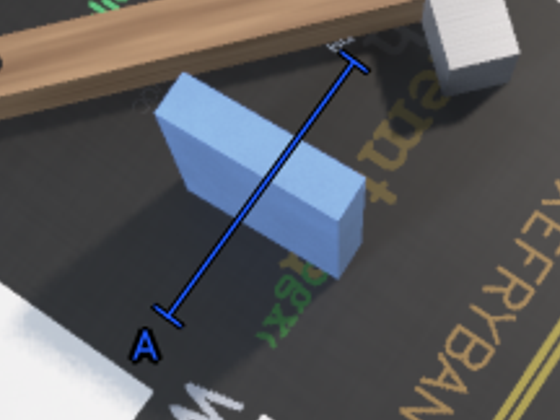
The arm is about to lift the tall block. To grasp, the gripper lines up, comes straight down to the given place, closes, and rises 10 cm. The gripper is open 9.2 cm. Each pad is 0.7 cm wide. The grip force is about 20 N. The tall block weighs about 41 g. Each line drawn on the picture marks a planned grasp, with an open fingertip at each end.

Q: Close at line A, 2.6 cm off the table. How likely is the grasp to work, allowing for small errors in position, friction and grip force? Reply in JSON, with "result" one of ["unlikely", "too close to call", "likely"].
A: {"result": "likely"}
